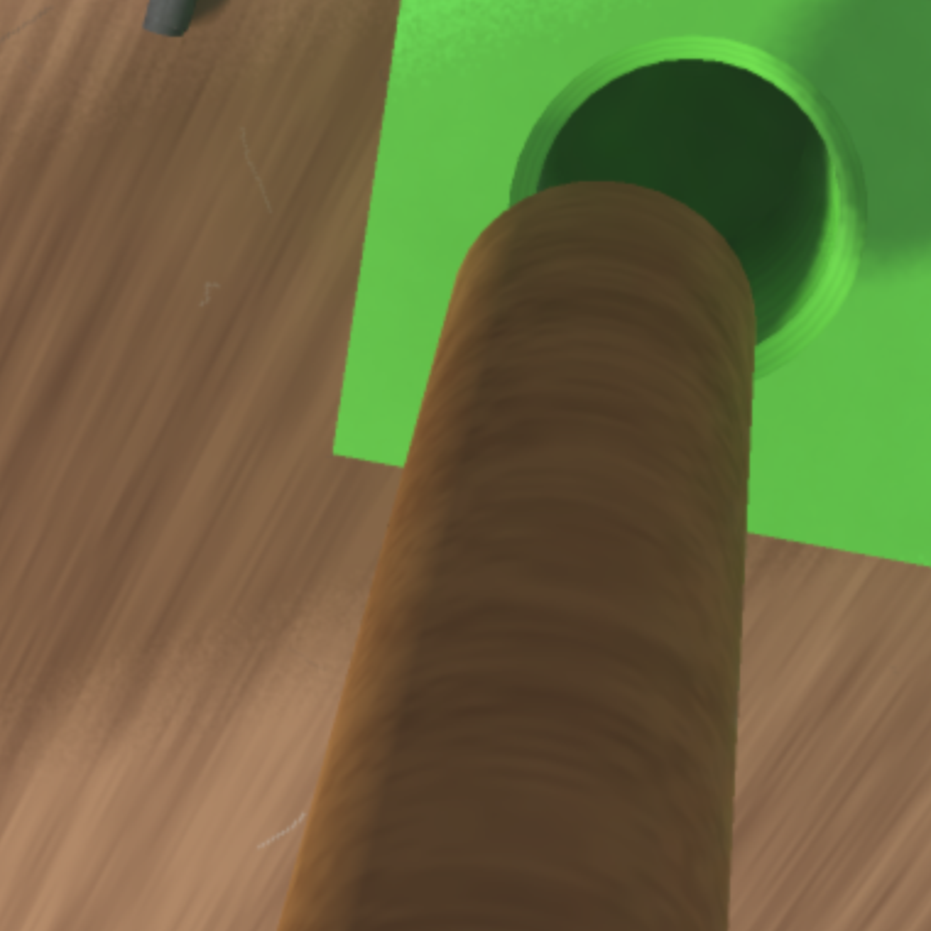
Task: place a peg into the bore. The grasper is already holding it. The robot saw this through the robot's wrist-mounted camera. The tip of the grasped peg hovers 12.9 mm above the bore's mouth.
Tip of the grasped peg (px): [601, 326]
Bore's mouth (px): [687, 222]
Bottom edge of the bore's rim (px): [682, 371]
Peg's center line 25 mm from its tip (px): [573, 502]
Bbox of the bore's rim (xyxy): [534, 63, 840, 370]
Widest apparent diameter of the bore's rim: 311 px
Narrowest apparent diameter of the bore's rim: 302 px
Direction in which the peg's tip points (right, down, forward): [0.10, -0.62, 0.78]
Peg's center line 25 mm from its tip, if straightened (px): [596, 438]
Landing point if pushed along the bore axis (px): [603, 279]
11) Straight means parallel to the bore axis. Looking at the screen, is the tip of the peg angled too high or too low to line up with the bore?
Too high
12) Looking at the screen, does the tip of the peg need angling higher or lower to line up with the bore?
Lower
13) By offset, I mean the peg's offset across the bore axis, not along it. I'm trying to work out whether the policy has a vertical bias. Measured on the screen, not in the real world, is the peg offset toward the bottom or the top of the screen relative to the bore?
Bottom
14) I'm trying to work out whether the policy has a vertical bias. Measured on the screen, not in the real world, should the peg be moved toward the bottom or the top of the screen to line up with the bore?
Top
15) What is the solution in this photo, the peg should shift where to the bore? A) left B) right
B
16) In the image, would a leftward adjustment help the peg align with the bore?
No
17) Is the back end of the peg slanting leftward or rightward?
It slants leftward.
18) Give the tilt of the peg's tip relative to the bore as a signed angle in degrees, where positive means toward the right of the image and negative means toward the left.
+3°
